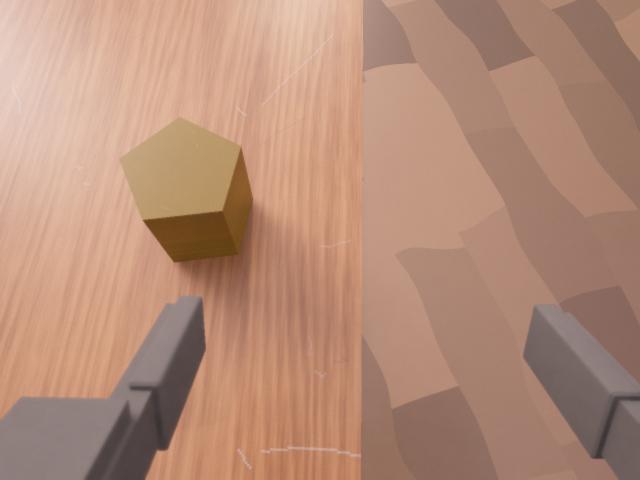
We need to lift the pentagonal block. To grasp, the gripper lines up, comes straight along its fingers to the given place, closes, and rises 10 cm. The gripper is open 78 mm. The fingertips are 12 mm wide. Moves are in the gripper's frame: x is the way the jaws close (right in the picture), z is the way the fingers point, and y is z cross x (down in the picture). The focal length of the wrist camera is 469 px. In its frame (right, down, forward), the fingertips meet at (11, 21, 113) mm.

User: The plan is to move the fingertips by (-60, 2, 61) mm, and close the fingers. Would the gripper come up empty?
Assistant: No

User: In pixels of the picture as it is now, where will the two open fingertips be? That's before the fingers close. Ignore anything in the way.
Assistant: (76, 234) and (293, 240)

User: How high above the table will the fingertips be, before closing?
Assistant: 20 mm

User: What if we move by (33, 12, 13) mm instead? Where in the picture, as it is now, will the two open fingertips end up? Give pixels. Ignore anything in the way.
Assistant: (337, 339) and (618, 345)

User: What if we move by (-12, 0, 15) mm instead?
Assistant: (172, 293) and (459, 300)

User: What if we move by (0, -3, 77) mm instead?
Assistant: (248, 212) and (447, 217)

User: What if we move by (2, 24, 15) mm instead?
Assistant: (229, 368) and (497, 373)
